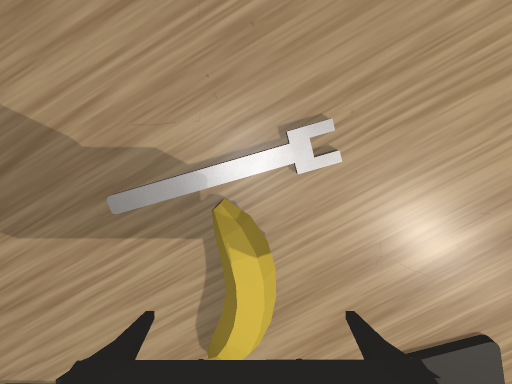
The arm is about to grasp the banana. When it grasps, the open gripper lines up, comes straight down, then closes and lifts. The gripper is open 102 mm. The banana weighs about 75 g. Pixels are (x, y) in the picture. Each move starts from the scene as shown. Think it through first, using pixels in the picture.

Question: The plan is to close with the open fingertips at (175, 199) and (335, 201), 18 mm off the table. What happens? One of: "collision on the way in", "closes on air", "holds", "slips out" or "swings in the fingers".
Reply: Way in: clear.
Between the pads: nothing. They close 9 mm to the side of it.
Answer: closes on air

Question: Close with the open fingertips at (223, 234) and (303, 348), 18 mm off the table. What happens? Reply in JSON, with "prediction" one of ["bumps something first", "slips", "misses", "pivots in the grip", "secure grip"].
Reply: Way in: a finger hits the banana at (222, 237).
Answer: {"prediction": "bumps something first"}
